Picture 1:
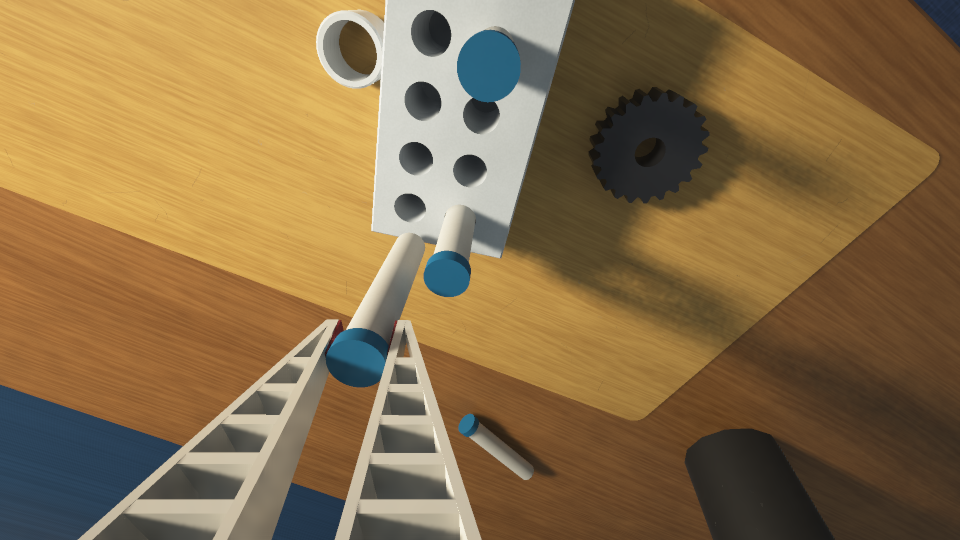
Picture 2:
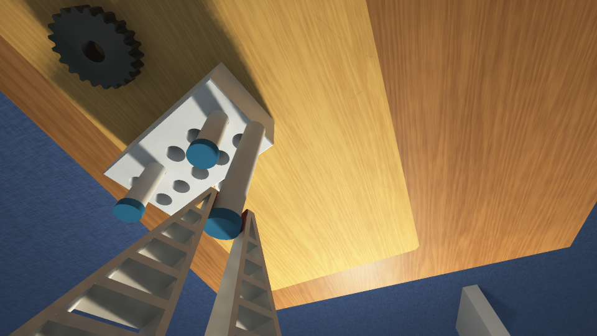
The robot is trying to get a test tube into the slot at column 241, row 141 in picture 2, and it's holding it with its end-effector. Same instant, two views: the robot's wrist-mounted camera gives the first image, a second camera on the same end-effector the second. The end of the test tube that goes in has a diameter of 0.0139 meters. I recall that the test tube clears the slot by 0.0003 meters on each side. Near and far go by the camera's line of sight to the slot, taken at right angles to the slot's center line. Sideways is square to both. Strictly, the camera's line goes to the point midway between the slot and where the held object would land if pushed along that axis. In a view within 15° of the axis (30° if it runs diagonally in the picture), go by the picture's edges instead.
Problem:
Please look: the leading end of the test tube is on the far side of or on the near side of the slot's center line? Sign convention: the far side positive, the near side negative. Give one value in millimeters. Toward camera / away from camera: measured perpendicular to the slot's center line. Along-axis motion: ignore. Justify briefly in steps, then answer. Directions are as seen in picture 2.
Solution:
Picture 2: tip at (255, 129), slot at (241, 141)
Picture 1: tip at (410, 245), slot at (410, 208)
Let g be the gap along the axis, d the offset away from picture 2's camera, and s the offset to the right in picture 2
s ≈ 7.9 mm
In picture 2 it looks -11.1 mm out along the axis: 0.52 g + 0.85 d - 0.03 s = -11.1
In picture 1 it looks 15.5 mm out along the axis: 0.48 g - 0.52 d + 0.71 s = 15.5
Solving: g = 4.1 mm, d = -15.3 mm
Answer: -15.3

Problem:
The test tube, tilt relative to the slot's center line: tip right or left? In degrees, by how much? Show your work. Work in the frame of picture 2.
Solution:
Tip at (255, 129)
50 mm back along its center line: (239, 177)
If it were straight, that would be at (248, 172)
The difference has a component of 8.6 px left
At about 1.86 px/mm, that's 8.6 / 1.86 = 4.6 mm
Its rear end leans asin(4.6 / 50) = 5° that way, so its tip points right
Answer: right, 5°

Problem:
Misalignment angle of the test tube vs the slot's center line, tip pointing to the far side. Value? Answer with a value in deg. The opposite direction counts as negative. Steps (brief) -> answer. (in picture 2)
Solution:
If it were straight, the test tube would be seen about 28° from end-on
It's seen about 34° from end-on
Its rear end leans 34 - 28 = 6° to the far side, so its tip points to the near side
Answer: -6
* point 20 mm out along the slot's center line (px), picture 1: (399, 229)
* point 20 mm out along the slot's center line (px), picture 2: (238, 156)
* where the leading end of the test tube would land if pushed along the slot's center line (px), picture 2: (256, 126)
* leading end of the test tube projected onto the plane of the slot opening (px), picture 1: (412, 241)

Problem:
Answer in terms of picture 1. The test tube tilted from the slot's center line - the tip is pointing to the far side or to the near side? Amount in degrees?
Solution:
far side, 8°

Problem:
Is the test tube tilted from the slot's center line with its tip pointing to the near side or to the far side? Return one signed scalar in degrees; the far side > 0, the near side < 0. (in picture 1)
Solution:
8
